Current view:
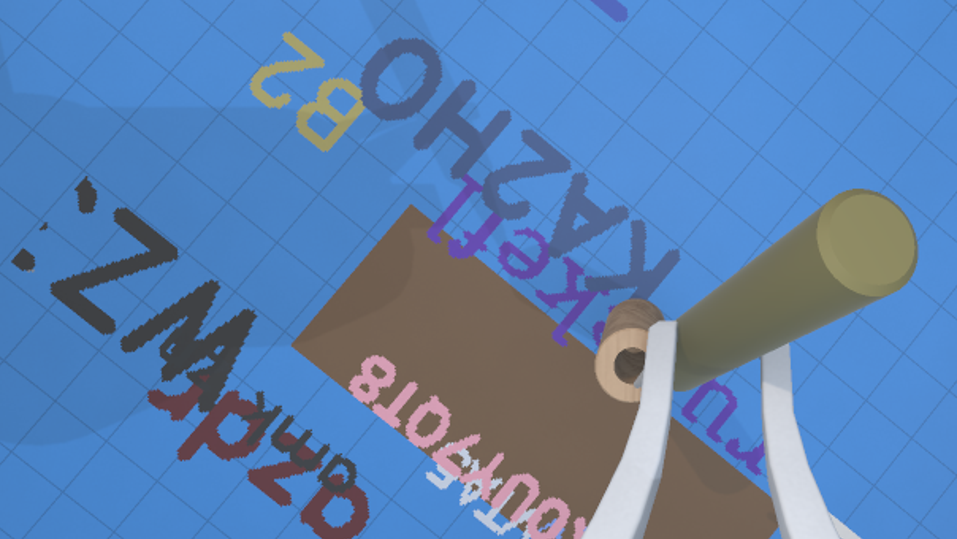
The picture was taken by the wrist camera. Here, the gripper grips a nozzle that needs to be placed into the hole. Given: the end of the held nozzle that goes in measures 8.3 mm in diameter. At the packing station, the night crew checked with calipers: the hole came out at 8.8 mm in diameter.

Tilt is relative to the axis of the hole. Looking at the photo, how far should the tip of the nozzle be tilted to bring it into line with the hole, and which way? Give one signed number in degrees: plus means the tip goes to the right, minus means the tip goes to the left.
14°
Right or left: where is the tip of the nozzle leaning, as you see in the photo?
left
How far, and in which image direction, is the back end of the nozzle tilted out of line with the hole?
14° to the right
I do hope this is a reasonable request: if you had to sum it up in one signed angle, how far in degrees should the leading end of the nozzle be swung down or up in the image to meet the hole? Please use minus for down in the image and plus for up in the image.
+21°
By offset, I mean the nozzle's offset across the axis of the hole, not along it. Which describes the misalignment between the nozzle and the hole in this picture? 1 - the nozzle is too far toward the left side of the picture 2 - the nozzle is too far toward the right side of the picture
2
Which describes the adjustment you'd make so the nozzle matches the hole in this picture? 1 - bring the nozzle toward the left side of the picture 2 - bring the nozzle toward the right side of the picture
1
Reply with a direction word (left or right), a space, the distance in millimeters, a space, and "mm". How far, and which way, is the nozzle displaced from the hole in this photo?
right 2 mm
